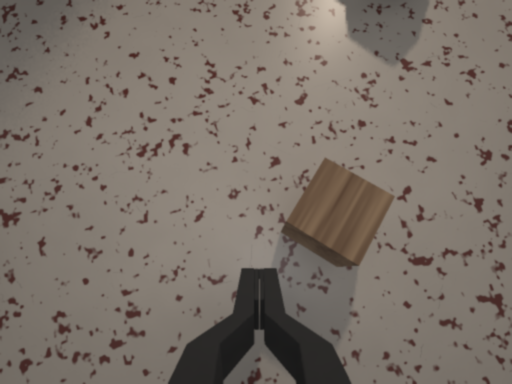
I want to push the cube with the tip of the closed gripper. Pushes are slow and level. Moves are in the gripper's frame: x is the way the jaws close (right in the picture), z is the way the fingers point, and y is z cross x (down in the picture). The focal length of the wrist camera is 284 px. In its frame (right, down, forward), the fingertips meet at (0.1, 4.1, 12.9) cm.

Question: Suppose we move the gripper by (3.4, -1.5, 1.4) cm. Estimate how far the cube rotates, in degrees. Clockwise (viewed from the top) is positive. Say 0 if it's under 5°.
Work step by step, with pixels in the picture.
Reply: The push goes from (259, 283) to (331, 238).
In the picture, it goes mostly right.
The center of mass is at (331, 216).
The push's line passes below the center of mass.
Pushing right, below the center of mass, turns it counterclockwise.
Answer: -26

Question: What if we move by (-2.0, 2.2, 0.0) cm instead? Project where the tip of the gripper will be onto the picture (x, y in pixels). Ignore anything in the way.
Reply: (217, 317)
